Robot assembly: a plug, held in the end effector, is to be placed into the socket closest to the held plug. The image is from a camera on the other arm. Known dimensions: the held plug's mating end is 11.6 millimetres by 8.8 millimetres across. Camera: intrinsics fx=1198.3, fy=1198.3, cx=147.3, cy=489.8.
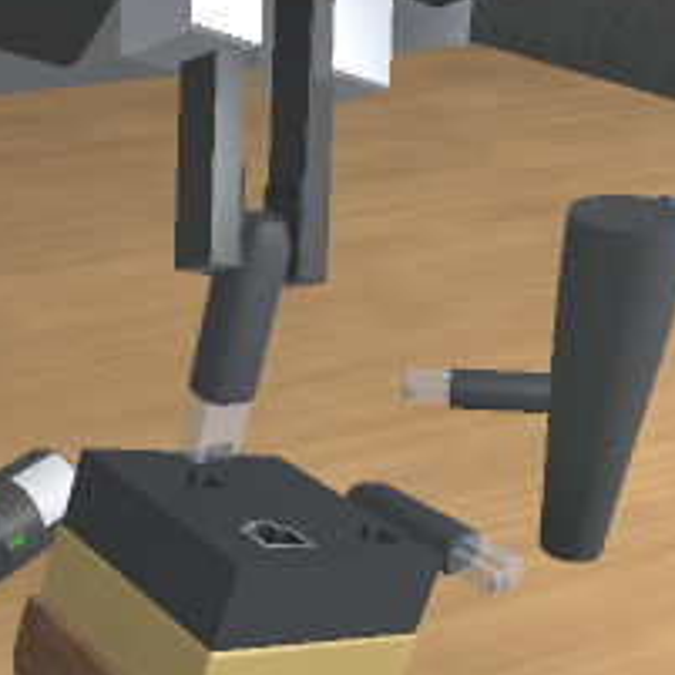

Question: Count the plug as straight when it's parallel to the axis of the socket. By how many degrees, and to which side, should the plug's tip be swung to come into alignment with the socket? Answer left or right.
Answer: 4 degrees, left
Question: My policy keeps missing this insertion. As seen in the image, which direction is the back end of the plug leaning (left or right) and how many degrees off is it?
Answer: Left, 4 degrees
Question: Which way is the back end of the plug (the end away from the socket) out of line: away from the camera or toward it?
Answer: Toward it
